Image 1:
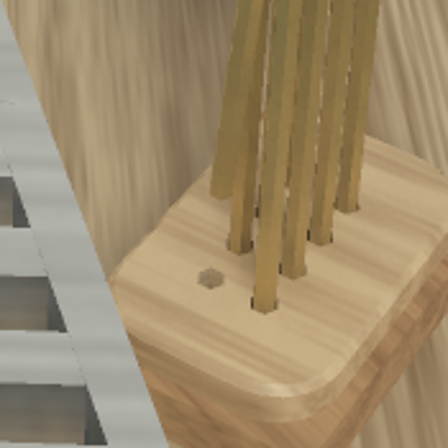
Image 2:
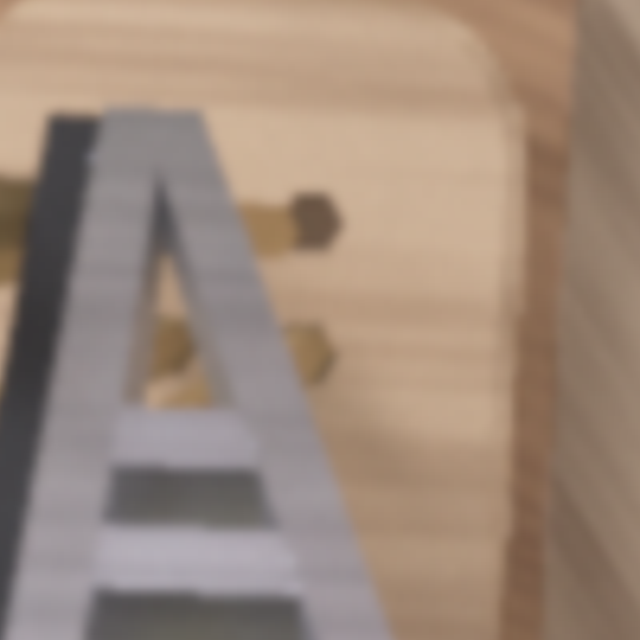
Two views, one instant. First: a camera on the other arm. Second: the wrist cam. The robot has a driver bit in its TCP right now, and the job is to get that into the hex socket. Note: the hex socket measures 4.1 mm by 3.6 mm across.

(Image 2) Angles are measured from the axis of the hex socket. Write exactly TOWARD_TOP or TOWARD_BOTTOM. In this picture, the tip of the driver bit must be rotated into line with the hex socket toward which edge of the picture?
TOWARD_TOP
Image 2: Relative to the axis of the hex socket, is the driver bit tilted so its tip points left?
no
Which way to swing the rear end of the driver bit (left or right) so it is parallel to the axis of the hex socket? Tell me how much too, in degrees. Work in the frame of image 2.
right, 5 degrees
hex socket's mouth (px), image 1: (210, 278)
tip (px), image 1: (220, 192)
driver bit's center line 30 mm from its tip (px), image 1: (246, 28)
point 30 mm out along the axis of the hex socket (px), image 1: (221, 110)
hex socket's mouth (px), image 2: (311, 222)
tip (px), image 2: (268, 232)
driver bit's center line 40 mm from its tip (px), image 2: (67, 218)
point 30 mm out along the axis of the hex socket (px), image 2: (247, 242)
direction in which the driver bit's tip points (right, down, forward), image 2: [0.13, 0.04, 0.99]
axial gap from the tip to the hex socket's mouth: 16.1 mm
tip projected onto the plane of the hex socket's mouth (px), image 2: (301, 223)
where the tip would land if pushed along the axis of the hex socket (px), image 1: (214, 280)
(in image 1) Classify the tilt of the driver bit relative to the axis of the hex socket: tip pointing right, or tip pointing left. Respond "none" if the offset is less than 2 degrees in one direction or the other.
left
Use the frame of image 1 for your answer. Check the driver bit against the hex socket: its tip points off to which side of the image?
Left
